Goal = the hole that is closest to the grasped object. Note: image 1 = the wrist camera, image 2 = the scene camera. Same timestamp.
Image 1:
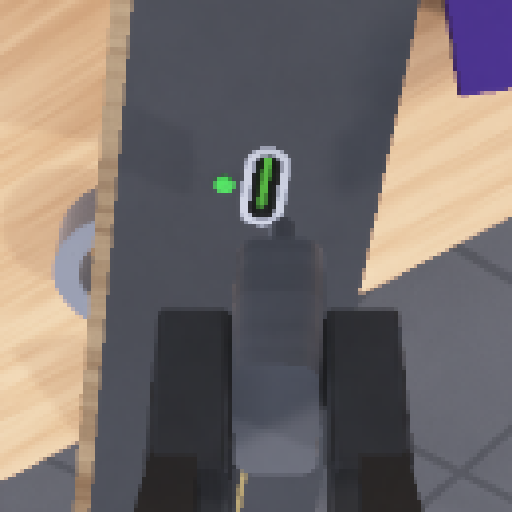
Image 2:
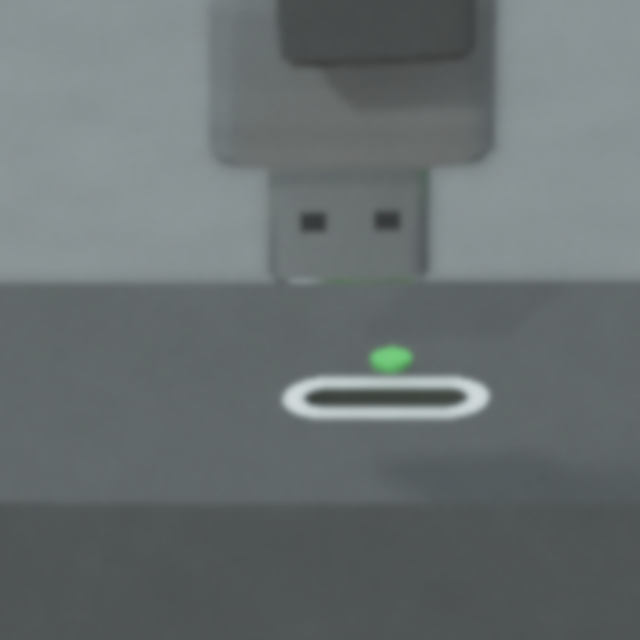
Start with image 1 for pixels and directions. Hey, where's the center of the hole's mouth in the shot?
(264, 187)

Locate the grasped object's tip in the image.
(282, 248)

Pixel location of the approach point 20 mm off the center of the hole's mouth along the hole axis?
(263, 321)

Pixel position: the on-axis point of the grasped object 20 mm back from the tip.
(277, 387)

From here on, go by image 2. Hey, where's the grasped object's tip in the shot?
(348, 274)

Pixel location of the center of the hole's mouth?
(385, 398)

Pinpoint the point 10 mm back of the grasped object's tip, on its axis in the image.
(349, 85)

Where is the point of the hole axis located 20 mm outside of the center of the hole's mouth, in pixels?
(371, 29)

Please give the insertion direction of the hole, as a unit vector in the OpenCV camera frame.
[0.04, 0.95, 0.31]

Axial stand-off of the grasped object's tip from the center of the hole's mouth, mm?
7.7 mm

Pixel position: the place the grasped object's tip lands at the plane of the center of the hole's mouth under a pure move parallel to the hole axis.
(354, 415)

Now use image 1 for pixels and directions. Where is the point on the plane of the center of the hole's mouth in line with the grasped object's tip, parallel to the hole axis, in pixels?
(282, 199)

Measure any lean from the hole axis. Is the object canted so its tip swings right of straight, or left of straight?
Right

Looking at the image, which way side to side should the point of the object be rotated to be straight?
Left

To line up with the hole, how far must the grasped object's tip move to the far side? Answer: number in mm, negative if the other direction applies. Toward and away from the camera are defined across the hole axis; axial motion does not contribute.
-1.7

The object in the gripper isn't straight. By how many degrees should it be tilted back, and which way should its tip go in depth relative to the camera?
2°, tip toward the camera

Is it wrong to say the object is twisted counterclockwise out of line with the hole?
No

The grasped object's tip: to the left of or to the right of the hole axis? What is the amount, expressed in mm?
Right, 1.9 mm

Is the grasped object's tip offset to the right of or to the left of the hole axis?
Right

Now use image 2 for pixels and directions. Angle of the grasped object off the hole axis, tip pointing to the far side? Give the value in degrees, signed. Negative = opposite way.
-2

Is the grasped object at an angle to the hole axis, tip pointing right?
No

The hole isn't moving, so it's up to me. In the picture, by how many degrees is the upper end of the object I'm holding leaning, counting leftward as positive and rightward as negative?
-2°
